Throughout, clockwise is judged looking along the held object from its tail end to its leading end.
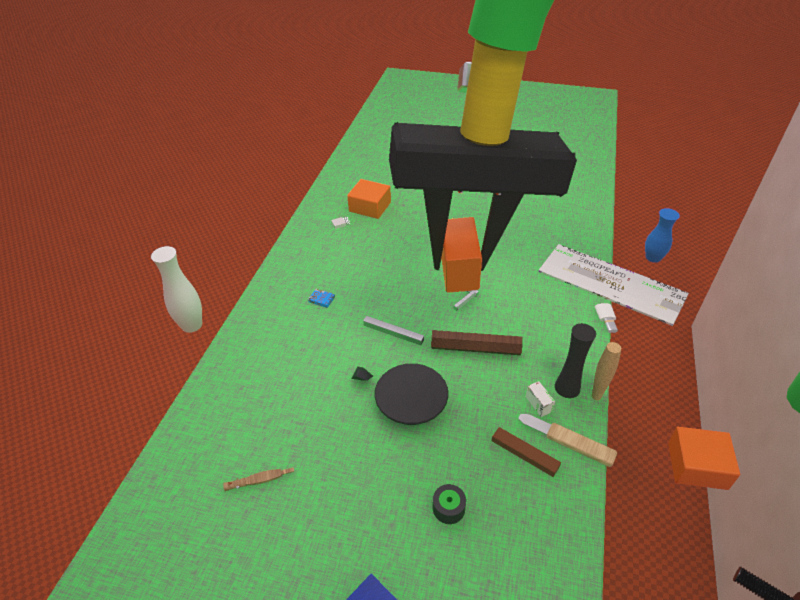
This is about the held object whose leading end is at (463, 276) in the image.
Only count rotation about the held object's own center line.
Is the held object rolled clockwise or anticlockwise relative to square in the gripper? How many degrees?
10° clockwise

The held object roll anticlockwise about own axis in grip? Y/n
no
